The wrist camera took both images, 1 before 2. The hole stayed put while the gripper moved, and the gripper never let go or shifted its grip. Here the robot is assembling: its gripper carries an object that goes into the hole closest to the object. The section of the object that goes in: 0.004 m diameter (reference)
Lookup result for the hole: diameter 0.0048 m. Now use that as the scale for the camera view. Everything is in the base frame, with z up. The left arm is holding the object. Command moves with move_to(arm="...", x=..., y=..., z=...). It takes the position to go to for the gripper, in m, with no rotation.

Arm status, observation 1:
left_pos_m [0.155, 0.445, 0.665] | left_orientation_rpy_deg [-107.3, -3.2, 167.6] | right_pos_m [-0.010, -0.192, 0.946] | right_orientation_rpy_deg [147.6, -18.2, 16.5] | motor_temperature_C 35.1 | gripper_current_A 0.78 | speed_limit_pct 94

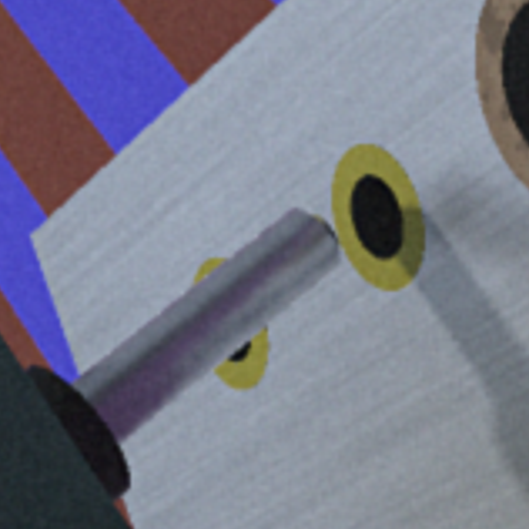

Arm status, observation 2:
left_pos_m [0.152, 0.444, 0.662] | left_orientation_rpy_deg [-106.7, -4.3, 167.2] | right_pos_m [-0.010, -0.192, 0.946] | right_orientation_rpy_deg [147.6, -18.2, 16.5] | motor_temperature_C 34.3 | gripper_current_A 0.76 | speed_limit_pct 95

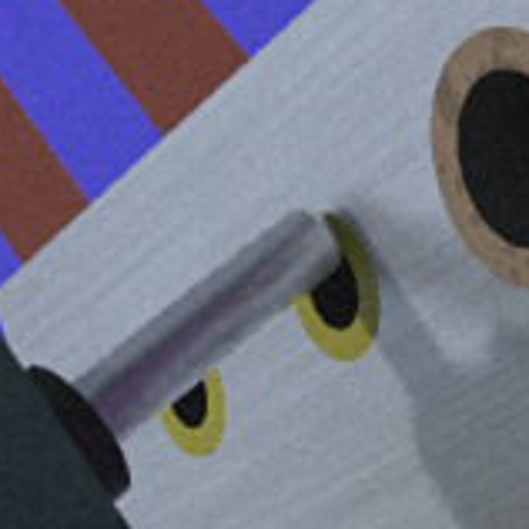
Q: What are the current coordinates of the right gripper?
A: [-0.010, -0.192, 0.946]
